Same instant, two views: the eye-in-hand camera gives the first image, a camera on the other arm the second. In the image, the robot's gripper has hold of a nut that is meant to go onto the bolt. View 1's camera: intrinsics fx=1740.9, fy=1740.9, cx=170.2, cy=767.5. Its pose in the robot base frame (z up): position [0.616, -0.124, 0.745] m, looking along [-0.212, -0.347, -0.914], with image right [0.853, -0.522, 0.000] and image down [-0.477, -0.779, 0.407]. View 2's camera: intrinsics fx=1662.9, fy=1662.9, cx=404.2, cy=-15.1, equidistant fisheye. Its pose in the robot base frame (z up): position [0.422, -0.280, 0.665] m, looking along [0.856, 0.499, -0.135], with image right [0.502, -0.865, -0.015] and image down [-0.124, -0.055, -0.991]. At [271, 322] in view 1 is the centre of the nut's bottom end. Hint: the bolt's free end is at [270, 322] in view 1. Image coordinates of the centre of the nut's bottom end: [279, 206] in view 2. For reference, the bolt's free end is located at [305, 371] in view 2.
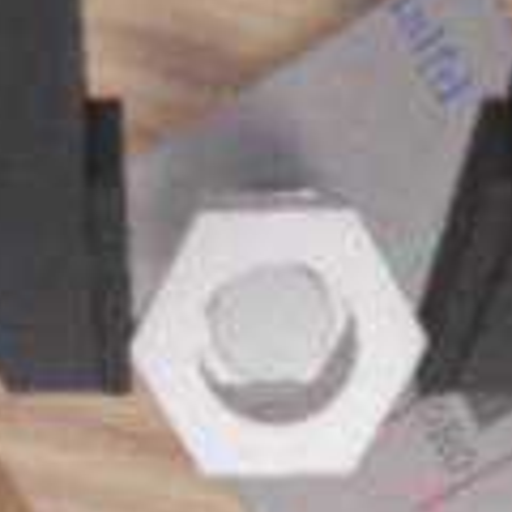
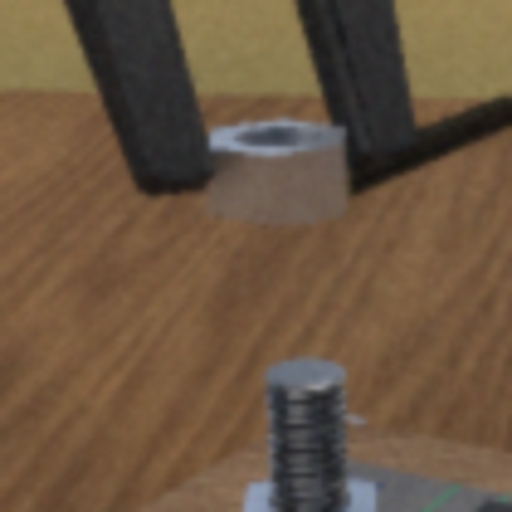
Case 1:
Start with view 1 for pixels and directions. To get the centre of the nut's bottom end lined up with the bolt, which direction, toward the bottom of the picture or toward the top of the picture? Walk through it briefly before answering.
Leading end at [271, 322], bolt at [270, 322]
Gap along the axis ≈ 24.1 mm
Pushed straight on, it lands at [257, 277]
Its miss has a component of 44.9 px toward the top of the picture
Scale that way ≈ 10.98 px/mm
Offset = 44.9 / 10.98 = 4.1 mm
So: down

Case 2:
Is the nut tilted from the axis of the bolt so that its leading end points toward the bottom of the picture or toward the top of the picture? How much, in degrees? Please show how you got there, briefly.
Leading end at [271, 322]
10 mm back along its center line: [277, 345]
If it were straight, that would be at [278, 345]
The difference has a component of 0.0 px toward the bottom of the picture
At about 13.53 px/mm, that's 0.0 / 13.53 = 0.0 mm
Its back end leans asin(0.0 / 10) = 0° that way
So: 0°

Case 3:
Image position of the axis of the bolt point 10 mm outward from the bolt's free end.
[276, 342]

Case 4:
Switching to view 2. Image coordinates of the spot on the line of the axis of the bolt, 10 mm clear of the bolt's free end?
[302, 306]

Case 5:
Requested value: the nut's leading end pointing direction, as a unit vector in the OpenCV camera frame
[0.02, 0.99, 0.14]

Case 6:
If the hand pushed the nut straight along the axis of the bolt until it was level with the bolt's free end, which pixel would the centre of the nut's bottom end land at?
[284, 364]
